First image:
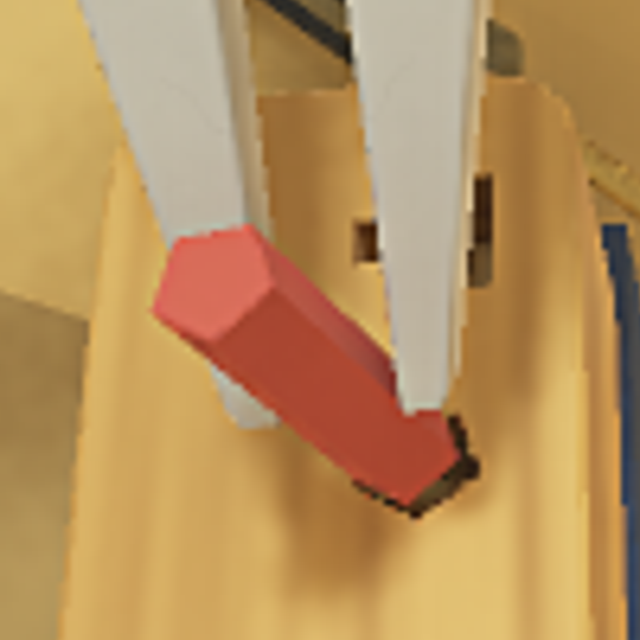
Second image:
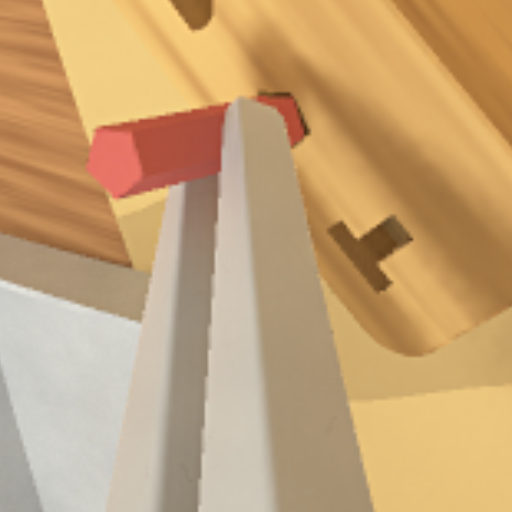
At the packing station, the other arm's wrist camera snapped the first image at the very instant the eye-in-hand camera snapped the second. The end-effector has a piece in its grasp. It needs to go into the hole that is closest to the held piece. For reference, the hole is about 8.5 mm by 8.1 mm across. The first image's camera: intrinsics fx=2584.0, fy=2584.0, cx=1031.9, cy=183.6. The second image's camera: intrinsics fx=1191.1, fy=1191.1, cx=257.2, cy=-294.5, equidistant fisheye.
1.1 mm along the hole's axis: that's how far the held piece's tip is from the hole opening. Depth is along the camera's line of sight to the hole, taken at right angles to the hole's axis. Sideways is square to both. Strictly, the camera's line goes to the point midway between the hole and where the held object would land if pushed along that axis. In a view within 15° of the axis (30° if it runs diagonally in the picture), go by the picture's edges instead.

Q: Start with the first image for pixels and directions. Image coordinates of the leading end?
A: [406, 451]

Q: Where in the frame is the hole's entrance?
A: [418, 462]

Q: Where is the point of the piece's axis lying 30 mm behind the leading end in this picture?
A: [216, 284]

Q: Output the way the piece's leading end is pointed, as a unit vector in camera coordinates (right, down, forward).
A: [0.17, 0.43, 0.89]

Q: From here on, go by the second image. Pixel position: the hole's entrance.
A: [279, 121]

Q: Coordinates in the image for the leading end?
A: [278, 123]

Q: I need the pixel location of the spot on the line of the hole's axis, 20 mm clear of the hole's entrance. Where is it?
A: [174, 183]

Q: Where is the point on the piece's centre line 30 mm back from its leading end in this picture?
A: [117, 160]

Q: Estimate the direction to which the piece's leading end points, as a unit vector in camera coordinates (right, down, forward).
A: [0.56, 0.15, 0.81]

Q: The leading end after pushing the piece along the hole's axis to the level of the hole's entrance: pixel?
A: [283, 120]

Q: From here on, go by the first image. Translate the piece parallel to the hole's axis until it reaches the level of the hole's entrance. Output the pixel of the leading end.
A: [409, 459]

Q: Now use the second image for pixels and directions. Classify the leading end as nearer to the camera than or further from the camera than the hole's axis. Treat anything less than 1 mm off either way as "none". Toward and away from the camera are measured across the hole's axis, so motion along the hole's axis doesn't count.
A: none

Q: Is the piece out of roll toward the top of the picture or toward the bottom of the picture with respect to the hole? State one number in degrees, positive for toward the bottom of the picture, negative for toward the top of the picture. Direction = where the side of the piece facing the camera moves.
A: 0

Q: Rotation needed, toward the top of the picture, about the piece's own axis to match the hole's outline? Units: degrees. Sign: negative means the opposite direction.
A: 0

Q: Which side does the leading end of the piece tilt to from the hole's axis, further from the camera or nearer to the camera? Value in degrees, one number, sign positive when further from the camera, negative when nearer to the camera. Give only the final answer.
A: 10

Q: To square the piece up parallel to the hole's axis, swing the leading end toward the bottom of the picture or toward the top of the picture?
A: up

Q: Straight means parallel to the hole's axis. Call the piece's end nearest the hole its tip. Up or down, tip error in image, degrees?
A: Down 10°
